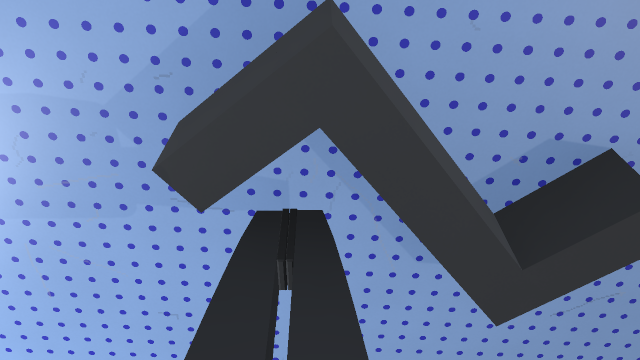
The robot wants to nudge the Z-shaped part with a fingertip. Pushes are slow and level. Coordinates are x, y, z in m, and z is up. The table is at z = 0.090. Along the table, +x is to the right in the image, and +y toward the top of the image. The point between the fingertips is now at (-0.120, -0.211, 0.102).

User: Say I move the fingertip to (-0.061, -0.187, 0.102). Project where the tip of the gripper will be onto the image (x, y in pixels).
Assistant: (499, 151)

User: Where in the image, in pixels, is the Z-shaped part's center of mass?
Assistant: (421, 178)

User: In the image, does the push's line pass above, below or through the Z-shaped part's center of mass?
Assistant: Through it

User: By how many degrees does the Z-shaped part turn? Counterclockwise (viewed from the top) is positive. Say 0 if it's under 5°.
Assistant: 0
